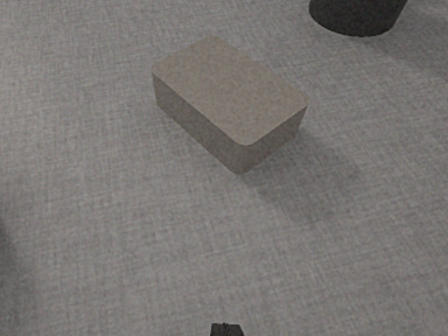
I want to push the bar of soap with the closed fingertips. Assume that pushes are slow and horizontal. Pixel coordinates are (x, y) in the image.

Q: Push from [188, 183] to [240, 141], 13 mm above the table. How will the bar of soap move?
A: It slides, and turns counterclockwise by about 15° (seen from above).
